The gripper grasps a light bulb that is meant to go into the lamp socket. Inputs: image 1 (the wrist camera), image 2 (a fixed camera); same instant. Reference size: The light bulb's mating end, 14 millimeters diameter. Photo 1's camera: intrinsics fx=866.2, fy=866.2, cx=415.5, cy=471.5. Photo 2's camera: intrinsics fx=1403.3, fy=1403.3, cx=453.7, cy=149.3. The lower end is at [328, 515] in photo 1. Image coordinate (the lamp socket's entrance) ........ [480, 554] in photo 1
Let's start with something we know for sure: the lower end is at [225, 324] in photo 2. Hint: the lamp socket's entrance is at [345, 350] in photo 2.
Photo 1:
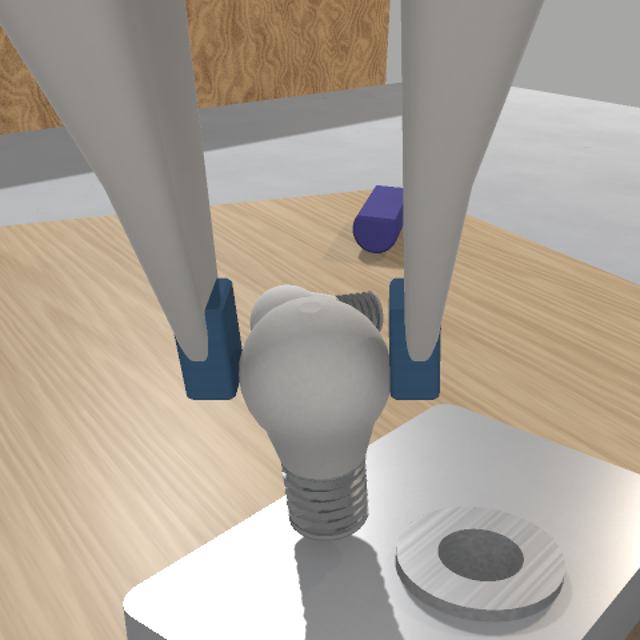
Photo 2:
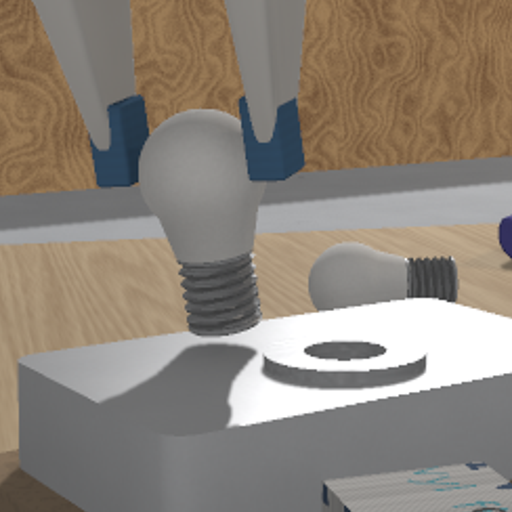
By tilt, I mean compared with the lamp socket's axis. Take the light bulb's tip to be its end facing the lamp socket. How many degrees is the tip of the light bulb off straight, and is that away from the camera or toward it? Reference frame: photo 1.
9°, away from the camera

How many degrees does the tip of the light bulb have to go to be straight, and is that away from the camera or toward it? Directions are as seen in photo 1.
9°, toward the camera

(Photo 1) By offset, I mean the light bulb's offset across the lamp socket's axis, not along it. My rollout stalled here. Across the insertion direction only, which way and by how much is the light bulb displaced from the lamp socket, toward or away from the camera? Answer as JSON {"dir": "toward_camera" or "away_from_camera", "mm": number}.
{"dir": "away_from_camera", "mm": 6}

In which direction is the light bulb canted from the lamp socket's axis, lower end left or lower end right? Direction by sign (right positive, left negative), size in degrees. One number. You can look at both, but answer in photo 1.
4

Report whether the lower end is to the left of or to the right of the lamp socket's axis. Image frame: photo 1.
Left
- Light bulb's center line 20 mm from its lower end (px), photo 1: [320, 420]
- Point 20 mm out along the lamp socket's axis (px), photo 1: [496, 450]
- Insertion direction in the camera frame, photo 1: [-0.08, 0.85, 0.52]
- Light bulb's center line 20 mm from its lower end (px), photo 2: [210, 219]
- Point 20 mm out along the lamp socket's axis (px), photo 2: [346, 235]
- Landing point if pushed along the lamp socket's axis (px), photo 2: [225, 331]
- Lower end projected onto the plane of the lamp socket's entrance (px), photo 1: [328, 520]

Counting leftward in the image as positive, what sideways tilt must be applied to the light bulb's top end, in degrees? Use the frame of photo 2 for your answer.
-7°
